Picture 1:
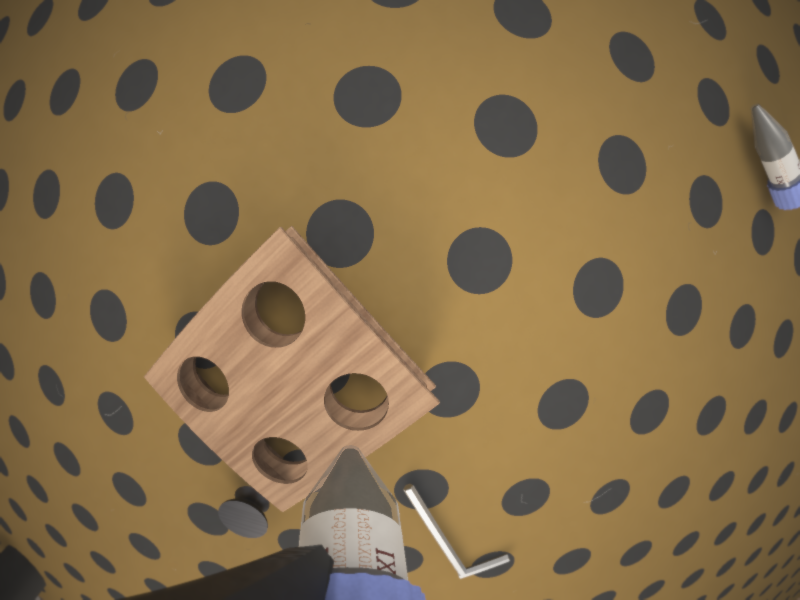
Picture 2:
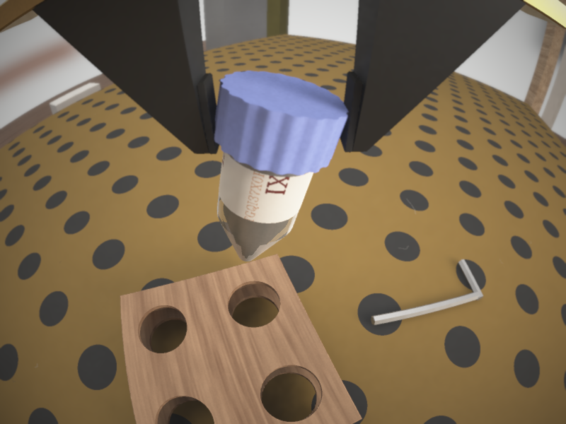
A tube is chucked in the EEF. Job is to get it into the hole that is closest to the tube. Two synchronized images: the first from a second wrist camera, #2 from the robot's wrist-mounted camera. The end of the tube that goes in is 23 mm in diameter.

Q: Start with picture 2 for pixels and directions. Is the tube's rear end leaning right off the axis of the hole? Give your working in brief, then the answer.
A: Tip at (246, 254)
50 mm back along its center line: (278, 121)
If it were straight, that would be at (233, 118)
The difference has a component of 45.0 px right
At about 4.39 px/mm, that's 45.0 / 4.39 = 10.3 mm
Its rear end leans asin(10.3 / 50) = 12° that way, so its tip points left
Final answer: yes
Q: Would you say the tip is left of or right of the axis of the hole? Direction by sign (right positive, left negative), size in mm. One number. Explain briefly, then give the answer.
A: Tip at (246, 254), hole at (253, 303)
Gap along the axis ≈ 33.6 mm
Pushed straight in, it lands at (252, 299)
Its miss has a component of 1.0 px left
Scale that way ≈ 2.25 px/mm
Offset = 1.0 / 2.25 = 0.4 mm
Final answer: -0.4
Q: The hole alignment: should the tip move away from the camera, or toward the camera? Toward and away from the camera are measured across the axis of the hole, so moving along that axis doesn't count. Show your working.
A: Picture 2: tip at (246, 254), hole at (253, 303)
Picture 1: tip at (350, 452), hole at (356, 403)
Let g be the gap along the axis, d the offset away from picture 2's camera, and s the offset to the right in picture 2
s ≈ -0.5 mm
In picture 2 it looks 17.0 mm out along the axis: 0.45 g + 0.89 d = 17.0
In picture 1 it looks 14.1 mm out along the axis: 0.46 g - 0.59 d + 0.66 s = 14.1
Solving: g = 33.9 mm, d = 2.0 mm
Final answer: toward
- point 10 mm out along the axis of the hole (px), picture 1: (353, 416)
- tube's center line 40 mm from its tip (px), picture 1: (352, 580)
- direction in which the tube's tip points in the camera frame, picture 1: [-0.10, -0.38, 0.92]
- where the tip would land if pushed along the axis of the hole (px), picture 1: (360, 399)
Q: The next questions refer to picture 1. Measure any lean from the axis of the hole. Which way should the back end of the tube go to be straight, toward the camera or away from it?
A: Toward the camera, by 10°.
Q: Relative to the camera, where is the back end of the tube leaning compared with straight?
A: Away from the camera
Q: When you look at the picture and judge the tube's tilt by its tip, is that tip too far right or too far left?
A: The tip is too far left.
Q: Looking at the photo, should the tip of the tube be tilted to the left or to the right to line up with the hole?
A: To the right.
